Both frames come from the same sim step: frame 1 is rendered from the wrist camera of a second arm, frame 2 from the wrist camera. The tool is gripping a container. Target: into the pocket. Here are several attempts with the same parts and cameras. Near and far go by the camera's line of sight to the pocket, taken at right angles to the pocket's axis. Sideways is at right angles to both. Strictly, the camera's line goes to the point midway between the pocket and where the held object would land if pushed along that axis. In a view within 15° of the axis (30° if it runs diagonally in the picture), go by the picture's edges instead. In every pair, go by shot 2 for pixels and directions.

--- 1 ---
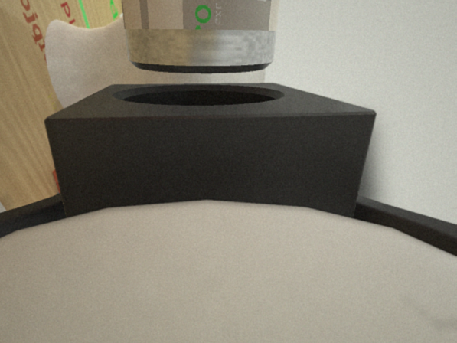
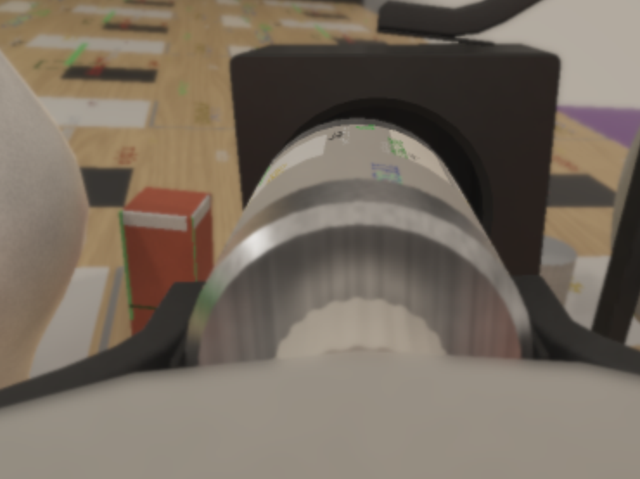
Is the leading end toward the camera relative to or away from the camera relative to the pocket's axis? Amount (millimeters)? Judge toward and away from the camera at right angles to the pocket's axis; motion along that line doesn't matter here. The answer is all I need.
0.5 mm toward
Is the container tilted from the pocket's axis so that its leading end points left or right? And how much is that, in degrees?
3° left
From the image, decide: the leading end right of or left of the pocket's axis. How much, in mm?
4.2 mm left
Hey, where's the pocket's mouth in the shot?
[378, 216]
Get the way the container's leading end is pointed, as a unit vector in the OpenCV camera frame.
[-0.04, -0.41, 0.91]

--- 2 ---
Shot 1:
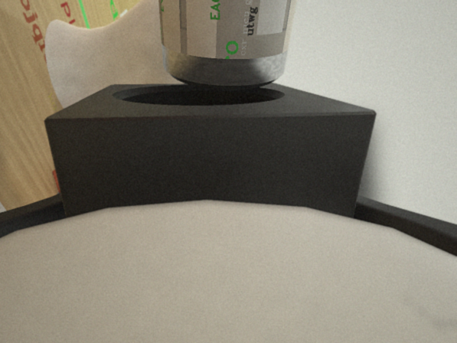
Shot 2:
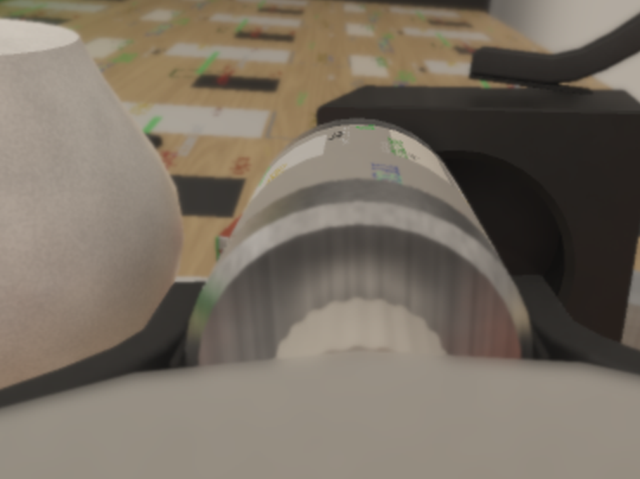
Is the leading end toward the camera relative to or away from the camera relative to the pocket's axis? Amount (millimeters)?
1.1 mm toward
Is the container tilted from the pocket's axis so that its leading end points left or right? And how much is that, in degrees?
12° left
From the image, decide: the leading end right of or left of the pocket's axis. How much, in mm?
23.1 mm left
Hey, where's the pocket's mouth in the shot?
[454, 267]
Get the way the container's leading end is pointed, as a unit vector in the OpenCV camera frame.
[-0.04, -0.41, 0.91]

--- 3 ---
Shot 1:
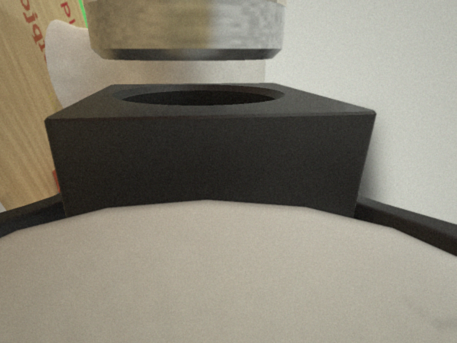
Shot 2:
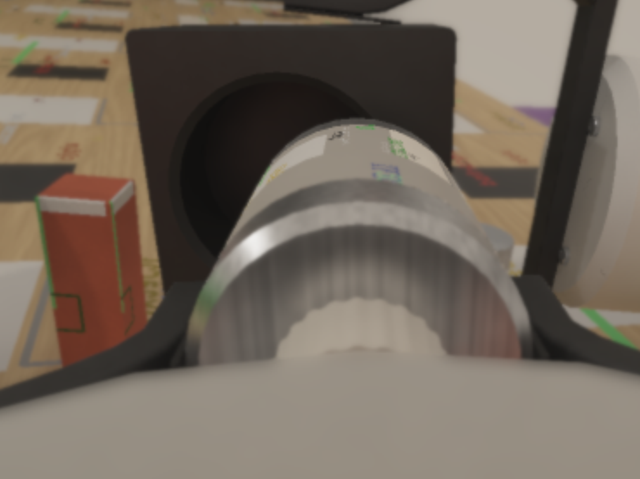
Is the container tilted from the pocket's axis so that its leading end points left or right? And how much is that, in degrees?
1° left
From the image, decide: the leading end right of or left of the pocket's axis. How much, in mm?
16.9 mm right
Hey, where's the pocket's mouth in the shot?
[284, 193]
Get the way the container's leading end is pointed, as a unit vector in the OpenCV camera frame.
[-0.04, -0.41, 0.91]

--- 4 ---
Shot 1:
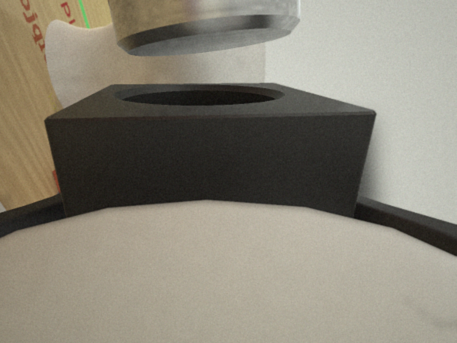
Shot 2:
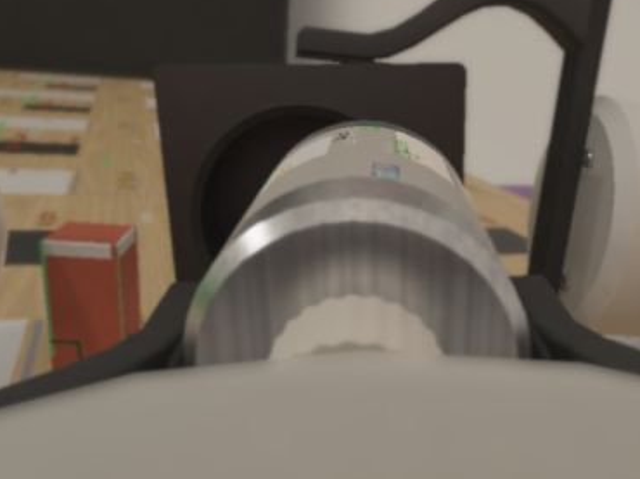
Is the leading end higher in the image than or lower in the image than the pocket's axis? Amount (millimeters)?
1.5 mm higher
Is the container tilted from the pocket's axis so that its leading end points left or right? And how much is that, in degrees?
5° right
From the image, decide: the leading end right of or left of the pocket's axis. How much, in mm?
13.5 mm right
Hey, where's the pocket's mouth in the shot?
[303, 221]
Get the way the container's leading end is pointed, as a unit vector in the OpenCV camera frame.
[0.00, -0.40, 0.92]

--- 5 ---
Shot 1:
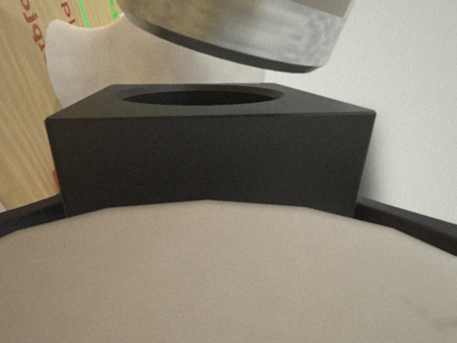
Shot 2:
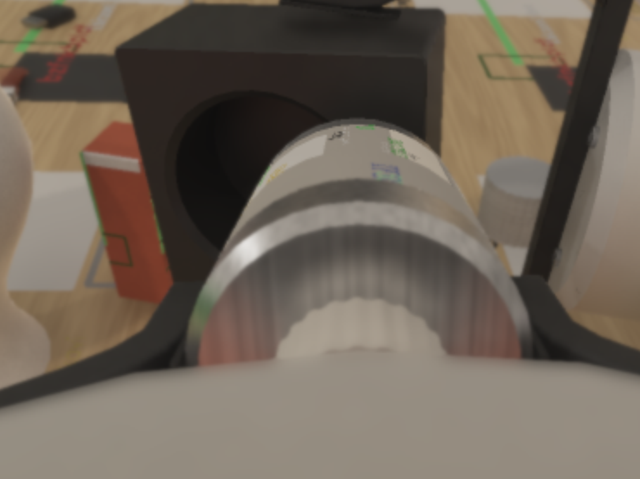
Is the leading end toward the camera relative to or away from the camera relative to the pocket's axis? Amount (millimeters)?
14.9 mm toward
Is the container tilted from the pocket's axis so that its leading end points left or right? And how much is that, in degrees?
5° left
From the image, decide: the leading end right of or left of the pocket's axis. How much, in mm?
20.2 mm right
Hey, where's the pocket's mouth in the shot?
[267, 197]
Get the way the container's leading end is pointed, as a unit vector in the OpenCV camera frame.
[-0.04, -0.41, 0.91]

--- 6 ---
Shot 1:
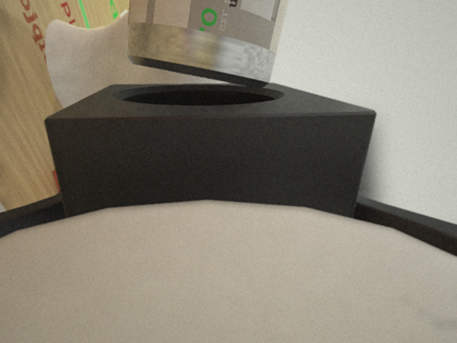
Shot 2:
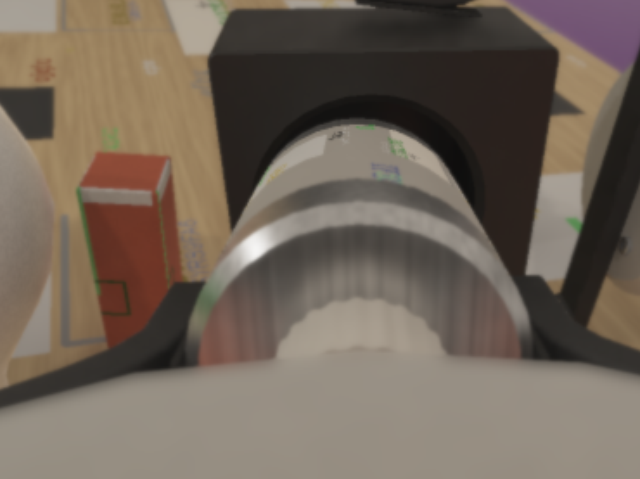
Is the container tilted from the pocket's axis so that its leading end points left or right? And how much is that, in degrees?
2° right
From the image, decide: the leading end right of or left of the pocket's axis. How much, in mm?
2.8 mm left
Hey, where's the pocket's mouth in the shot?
[369, 211]
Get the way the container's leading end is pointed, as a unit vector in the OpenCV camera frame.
[-0.04, -0.41, 0.91]
